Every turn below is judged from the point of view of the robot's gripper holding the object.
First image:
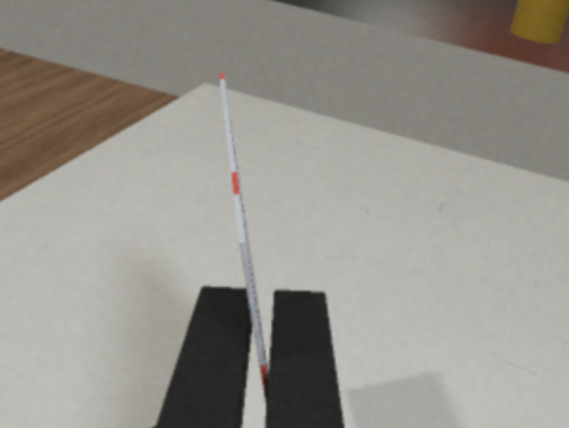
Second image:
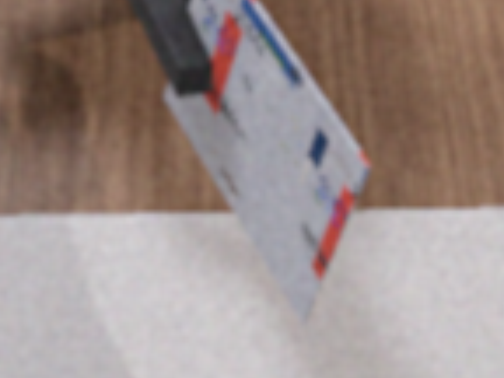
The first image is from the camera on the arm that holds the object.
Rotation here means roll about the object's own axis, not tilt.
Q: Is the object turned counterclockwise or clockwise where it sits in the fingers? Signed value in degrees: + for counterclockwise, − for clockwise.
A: 9
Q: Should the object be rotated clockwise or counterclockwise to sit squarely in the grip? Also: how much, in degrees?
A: 9 degrees clockwise
